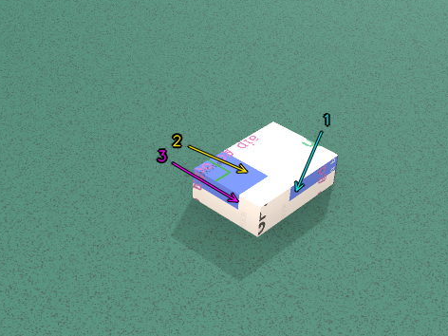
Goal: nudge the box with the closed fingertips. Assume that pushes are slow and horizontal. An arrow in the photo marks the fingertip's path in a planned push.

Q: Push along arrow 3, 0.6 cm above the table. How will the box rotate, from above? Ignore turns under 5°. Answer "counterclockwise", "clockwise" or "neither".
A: counterclockwise
